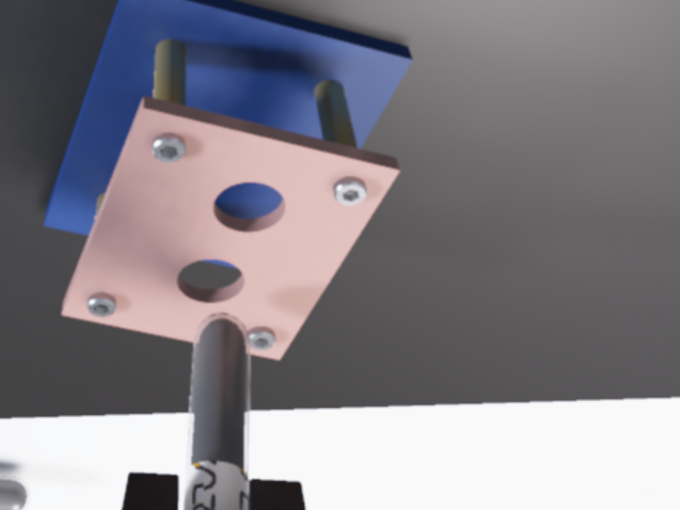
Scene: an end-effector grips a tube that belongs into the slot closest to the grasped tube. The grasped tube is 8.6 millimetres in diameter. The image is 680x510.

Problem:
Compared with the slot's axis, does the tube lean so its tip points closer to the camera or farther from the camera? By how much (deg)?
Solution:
3° closer

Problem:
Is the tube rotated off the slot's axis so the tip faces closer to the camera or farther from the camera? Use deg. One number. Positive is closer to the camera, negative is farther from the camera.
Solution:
3

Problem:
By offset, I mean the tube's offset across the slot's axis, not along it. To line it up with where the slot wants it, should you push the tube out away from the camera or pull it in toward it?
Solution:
Pull in

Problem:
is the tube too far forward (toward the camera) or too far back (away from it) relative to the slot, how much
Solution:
too far back, 3 mm

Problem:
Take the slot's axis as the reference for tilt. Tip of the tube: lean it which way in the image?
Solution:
Left
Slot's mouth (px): (210, 281)
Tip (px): (223, 317)
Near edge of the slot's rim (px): (209, 259)
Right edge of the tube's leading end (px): (235, 318)
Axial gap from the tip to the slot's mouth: 5 mm
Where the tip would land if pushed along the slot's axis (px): (222, 291)
